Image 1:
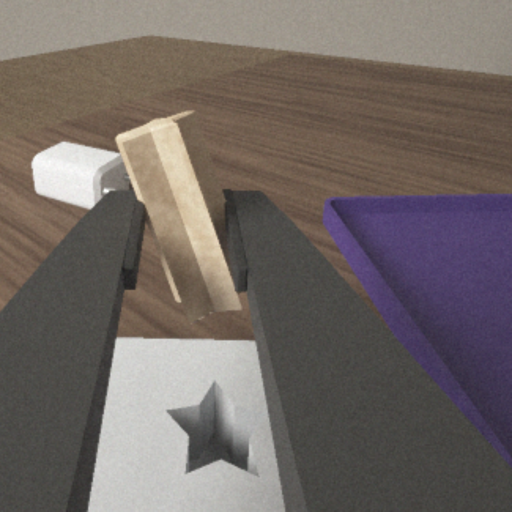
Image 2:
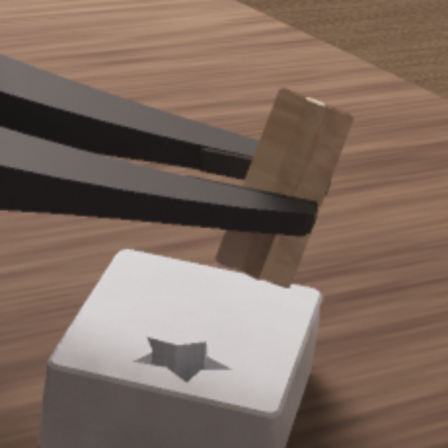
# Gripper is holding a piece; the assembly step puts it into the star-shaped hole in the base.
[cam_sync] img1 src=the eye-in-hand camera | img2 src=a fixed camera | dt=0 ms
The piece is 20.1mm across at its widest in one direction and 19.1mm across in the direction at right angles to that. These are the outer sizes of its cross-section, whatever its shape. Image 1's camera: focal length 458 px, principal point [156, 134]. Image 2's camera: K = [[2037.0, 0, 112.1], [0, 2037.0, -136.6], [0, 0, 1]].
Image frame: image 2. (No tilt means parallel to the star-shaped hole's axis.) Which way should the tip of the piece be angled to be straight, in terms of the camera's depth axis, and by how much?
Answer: Away from the camera, 18°
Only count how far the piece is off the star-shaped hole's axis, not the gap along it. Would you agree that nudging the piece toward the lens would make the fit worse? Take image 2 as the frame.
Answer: Yes
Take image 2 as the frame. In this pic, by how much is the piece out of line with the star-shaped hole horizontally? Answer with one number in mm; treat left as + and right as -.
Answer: -14 mm
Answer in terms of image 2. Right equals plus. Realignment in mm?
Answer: -14 mm
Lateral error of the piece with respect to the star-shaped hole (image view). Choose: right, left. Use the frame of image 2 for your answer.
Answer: Right
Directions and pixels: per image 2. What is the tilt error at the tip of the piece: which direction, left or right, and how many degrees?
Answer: Left, 13°
